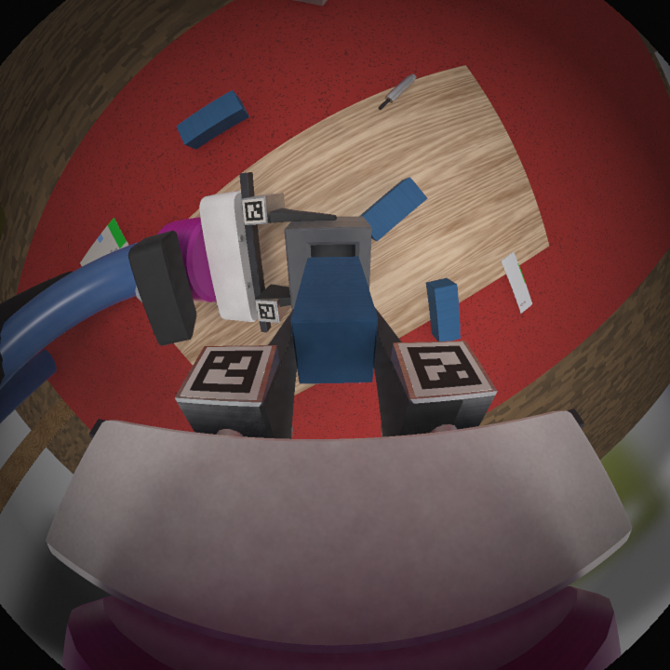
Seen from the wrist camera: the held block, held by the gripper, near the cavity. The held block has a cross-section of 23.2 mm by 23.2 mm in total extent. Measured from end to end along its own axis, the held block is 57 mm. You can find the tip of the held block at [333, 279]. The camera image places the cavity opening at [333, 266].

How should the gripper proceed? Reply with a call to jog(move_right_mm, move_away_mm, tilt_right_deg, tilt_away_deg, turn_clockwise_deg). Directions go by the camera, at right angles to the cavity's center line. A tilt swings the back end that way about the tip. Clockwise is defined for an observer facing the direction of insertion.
jog(0.0, 0.1, 0, 0, 0)

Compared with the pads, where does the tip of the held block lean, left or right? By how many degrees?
0.0°

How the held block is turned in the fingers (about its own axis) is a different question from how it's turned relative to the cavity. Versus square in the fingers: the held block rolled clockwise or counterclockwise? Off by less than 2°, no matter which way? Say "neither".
neither
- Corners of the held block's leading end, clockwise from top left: [308, 258], [357, 257], [356, 300], [311, 301]
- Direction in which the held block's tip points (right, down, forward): [-0.01, -0.55, 0.83]
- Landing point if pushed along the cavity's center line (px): [333, 266]
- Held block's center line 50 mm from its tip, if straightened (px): [334, 340]
